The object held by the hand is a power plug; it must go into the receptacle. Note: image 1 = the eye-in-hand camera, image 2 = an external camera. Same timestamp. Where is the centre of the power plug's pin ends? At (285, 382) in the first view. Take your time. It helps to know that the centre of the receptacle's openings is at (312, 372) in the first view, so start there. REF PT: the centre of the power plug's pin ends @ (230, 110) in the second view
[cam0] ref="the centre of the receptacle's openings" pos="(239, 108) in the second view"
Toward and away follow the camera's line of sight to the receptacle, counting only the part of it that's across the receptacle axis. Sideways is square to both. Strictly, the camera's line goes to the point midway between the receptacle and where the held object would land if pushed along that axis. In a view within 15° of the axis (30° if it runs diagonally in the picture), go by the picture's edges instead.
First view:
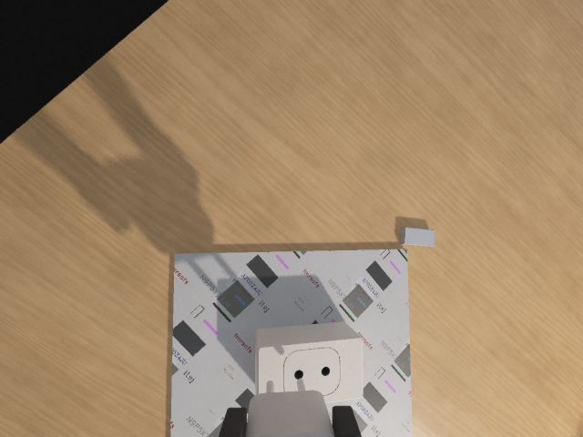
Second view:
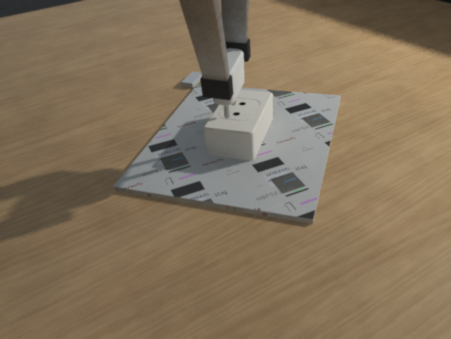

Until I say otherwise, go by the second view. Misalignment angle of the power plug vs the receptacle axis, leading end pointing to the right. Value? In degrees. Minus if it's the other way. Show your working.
Leading end at (230, 110)
10 mm back along its center line: (229, 100)
If it were straight, that would be at (229, 100)
The difference has a component of 0.1 px to the right
At about 1.21 px/mm, that's 0.1 / 1.21 = 0.1 mm
Its rear end leans asin(0.1 / 10) = 1° that way, so its leading end points to the left
So: -1
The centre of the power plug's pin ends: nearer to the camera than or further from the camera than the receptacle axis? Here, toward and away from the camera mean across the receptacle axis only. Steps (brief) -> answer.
The second view: leading end at (230, 110), receptacle at (239, 108)
The first view: leading end at (285, 382), receptacle at (312, 372)
Let g be the gap along the axis, d the offset away from the second view's camera, and s the offset to the right in the second view
s ≈ -8.0 mm
In the second view it looks -1.2 mm out along the axis: 0.88 g + 0.48 d + 0.01 s = -1.2
In the first view it looks -17.6 mm across the axis (right is positive): 0.99 d - 0.12 s = -17.6
Solving: g = 9.0 mm, d = -18.7 mm
So: Nearer
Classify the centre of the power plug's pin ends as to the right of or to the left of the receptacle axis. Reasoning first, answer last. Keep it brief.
Leading end at (230, 110), receptacle at (239, 108)
Gap along the axis ≈ 8.8 mm
Pushed straight in, it lands at (230, 119)
Its miss has a component of 9.2 px to the left
Scale that way ≈ 1.14 px/mm
Offset = 9.2 / 1.14 = 8.1 mm
So: Left
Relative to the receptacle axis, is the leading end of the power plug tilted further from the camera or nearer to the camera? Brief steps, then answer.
If it were straight, the power plug would be seen about 61° from end-on
It's seen about 54° from end-on
Its rear end leans 61 - 54 = 7° nearer to the camera, so its leading end points further from the camera
So: Further
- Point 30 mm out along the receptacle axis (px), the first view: (327, 404)
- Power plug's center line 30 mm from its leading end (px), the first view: (288, 423)
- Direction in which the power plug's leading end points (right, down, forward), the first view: [-0.08, 0.01, 1.00]
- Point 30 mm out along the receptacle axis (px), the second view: (237, 77)
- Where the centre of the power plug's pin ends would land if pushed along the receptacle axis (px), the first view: (283, 374)
